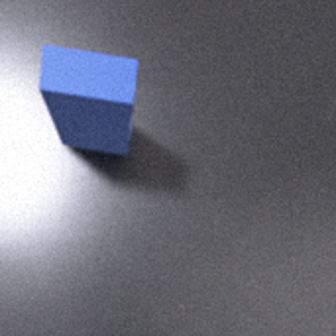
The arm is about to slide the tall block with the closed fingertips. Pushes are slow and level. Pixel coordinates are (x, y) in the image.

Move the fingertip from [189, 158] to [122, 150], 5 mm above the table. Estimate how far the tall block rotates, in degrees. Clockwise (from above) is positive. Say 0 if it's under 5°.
8
